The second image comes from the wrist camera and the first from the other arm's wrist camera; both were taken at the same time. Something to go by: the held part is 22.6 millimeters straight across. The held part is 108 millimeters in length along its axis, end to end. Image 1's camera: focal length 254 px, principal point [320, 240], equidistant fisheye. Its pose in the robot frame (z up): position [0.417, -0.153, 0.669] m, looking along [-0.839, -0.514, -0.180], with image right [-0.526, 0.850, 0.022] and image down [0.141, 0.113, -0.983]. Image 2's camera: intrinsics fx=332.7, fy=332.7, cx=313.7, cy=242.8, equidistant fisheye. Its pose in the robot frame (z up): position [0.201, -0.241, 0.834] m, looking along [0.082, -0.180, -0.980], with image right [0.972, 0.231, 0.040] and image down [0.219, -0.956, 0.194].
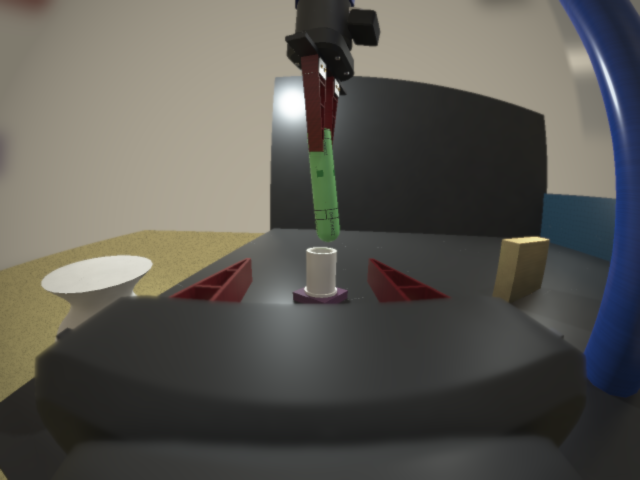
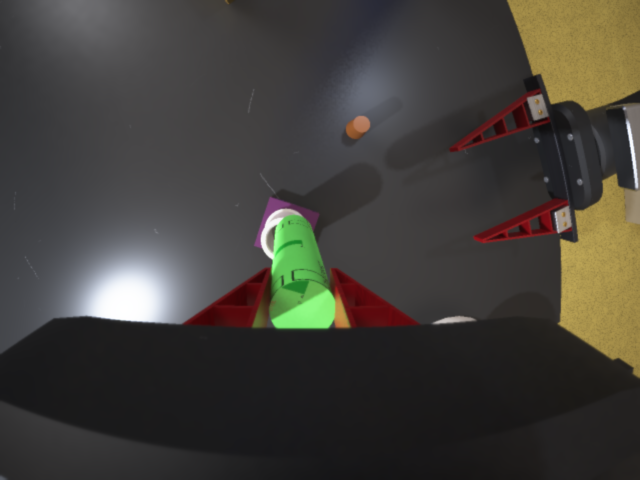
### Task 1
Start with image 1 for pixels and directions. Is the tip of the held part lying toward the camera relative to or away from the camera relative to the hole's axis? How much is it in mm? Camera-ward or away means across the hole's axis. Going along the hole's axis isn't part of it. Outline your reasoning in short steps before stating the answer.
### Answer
Tip at [329, 241], hole at [321, 250]
Gap along the axis ≈ 11.1 mm
Pushed straight in, it lands at [328, 252]
Its miss has a component of 2.1 px toward the camera
Scale that way ≈ 0.22 px/mm
Offset = 2.1 / 0.22 = 9.5 mm
Answer: 9.5 mm toward

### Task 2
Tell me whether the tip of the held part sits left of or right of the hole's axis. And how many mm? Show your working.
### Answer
Tip at [329, 241], hole at [321, 250]
Gap along the axis ≈ 11.1 mm
Pushed straight in, it lands at [328, 252]
Its miss has a component of 7.2 px right
Scale that way ≈ 0.99 px/mm
Offset = 7.2 / 0.99 = 7.3 mm
Answer: 7.3 mm right

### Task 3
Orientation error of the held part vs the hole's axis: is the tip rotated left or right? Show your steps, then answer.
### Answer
Tip at [329, 241]
50 mm back along its center line: [324, 190]
If it were straight, that would be at [330, 190]
The difference has a component of 6.2 px left
At about 1.05 px/mm, that's 6.2 / 1.05 = 5.9 mm
Its rear end leans asin(5.9 / 50) = 7° that way, so its tip points right
Answer: Right

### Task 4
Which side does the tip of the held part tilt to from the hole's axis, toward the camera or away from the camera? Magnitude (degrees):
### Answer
1° away
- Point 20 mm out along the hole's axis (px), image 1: [322, 231]
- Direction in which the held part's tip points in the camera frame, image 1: [0.10, 0.98, 0.19]
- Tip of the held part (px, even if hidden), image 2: [293, 228]
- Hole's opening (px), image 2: [283, 240]
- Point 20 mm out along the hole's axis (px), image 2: [281, 246]
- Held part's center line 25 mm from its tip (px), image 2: [294, 239]
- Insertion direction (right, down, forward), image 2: [-0.04, -0.19, 0.98]
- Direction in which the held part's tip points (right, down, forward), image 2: [-0.09, -0.30, 0.95]
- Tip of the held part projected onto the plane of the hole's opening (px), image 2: [293, 226]

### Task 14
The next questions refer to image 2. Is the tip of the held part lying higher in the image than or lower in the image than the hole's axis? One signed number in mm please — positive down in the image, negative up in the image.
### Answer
-9.7

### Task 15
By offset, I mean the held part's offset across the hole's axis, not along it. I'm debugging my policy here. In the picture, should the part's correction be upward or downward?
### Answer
Downward
